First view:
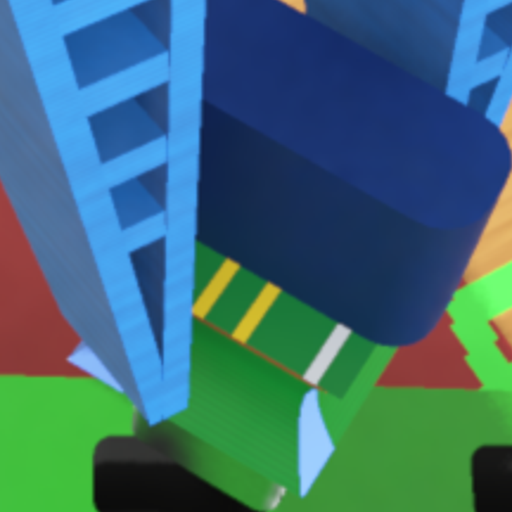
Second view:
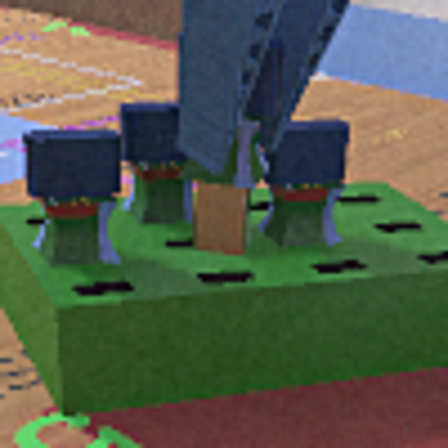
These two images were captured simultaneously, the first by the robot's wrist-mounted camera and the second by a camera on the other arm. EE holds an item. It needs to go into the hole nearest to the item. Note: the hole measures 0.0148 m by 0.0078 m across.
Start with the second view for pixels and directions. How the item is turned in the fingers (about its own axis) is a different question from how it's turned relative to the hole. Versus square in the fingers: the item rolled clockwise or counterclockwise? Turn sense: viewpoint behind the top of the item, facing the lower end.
Counterclockwise

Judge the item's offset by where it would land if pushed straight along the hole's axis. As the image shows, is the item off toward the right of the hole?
No

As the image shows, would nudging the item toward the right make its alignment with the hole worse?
No

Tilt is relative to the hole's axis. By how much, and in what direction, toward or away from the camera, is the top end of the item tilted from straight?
3° toward the camera

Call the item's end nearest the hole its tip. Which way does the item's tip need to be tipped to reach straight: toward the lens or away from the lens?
Toward the lens, by 3°.

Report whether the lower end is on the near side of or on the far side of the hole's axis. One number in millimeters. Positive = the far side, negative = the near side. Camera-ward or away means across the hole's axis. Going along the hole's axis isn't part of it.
-1

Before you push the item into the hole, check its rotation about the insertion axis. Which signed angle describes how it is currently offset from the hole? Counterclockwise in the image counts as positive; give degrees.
-32°

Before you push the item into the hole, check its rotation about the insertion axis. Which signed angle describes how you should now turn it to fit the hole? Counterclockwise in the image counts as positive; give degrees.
+32°

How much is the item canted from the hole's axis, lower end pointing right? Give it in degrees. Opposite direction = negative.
-1
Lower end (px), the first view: [216, 445]
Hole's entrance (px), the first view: [180, 479]
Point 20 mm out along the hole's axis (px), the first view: [207, 387]
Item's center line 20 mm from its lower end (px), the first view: [249, 330]
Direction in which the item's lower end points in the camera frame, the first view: [-0.16, 0.44, 0.88]
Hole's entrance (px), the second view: [226, 277]
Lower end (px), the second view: [219, 248]
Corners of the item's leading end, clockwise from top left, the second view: [197, 240], [246, 247], [242, 256], [192, 249]
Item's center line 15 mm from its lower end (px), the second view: [222, 190]
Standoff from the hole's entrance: 8 mm
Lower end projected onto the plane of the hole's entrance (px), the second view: [218, 278]
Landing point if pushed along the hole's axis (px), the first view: [206, 478]
